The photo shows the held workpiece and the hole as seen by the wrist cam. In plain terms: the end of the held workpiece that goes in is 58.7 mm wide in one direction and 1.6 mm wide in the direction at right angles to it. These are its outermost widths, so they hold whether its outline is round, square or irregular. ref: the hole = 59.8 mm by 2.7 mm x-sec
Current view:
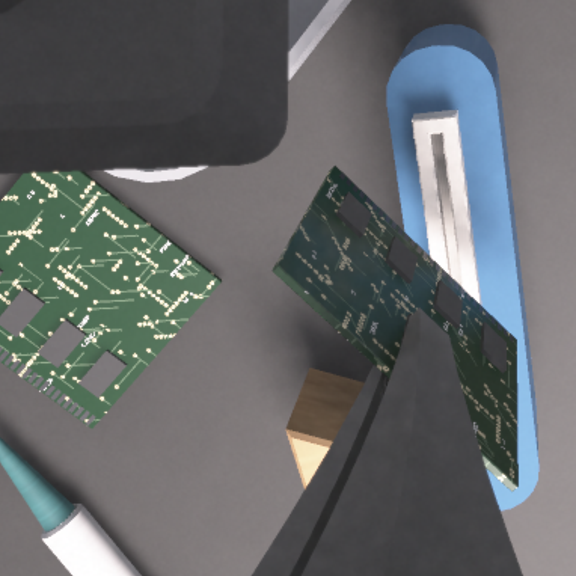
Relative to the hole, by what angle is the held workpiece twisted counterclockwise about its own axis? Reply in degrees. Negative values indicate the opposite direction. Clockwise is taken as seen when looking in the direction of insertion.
37.6
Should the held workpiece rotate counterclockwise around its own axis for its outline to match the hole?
no
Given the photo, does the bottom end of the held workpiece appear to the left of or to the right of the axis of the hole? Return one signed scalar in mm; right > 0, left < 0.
-6
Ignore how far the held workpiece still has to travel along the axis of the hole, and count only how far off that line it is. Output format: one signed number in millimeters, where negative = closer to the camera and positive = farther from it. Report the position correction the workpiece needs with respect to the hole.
2
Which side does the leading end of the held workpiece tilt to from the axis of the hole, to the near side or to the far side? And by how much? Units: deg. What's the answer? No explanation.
0.0 degrees
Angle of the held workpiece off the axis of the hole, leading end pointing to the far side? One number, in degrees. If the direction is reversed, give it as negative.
0.0
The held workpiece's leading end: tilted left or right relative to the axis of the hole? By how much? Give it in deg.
0.0 degrees
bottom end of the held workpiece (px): (425, 256)
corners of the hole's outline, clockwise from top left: (430, 134), (441, 133), (472, 368), (461, 369)
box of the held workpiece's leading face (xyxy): [333, 167, 514, 341]
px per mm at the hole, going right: 4.2
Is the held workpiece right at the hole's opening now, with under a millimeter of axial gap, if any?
no
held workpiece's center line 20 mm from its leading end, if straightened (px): (418, 290)
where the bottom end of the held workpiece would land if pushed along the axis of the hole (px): (428, 241)
